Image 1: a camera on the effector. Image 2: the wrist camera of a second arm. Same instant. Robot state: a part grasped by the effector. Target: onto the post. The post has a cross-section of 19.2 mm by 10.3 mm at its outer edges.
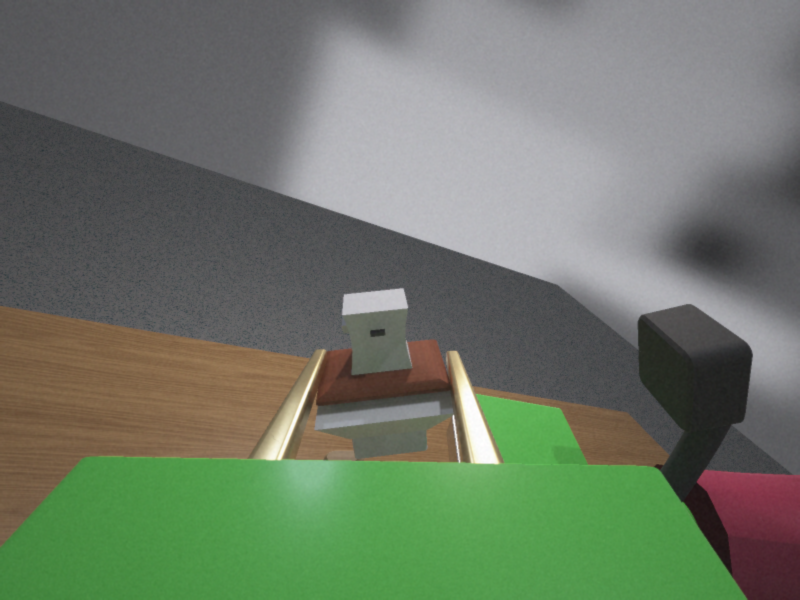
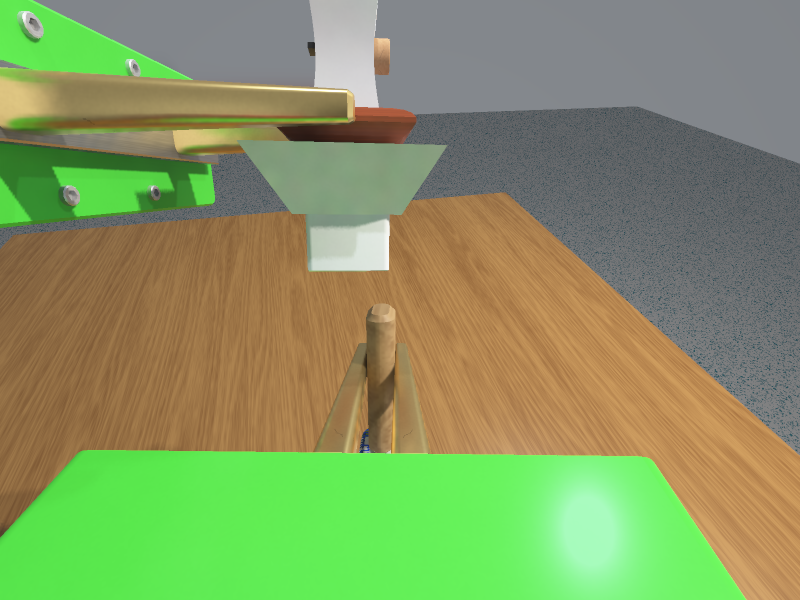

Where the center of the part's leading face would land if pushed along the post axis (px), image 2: (352, 330)
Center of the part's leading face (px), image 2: (350, 264)
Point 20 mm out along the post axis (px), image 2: (380, 255)
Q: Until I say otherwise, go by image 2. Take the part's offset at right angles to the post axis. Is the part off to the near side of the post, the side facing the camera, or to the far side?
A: near
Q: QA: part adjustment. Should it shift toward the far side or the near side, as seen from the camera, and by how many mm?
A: Far side, 22.5 mm
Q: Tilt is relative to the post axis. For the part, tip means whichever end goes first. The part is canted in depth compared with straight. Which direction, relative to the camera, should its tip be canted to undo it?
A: Away from the camera
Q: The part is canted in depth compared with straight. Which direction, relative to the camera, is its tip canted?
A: Toward the camera
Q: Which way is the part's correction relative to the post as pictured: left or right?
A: Right
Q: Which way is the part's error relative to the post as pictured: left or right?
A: Left
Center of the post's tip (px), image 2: (381, 309)
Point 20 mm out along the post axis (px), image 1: (339, 424)
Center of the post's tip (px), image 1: (342, 456)
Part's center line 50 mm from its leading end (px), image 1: (378, 338)
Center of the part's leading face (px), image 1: (389, 436)
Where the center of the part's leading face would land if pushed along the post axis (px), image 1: (391, 469)
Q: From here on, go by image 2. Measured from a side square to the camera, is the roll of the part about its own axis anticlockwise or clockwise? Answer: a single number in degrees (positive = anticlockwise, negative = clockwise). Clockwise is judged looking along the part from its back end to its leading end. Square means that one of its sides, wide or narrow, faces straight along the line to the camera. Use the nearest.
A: -1
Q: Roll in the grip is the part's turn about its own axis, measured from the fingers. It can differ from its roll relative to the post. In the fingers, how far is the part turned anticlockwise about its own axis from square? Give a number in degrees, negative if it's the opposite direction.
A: 7
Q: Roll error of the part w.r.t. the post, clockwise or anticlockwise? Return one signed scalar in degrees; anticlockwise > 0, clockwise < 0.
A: 7
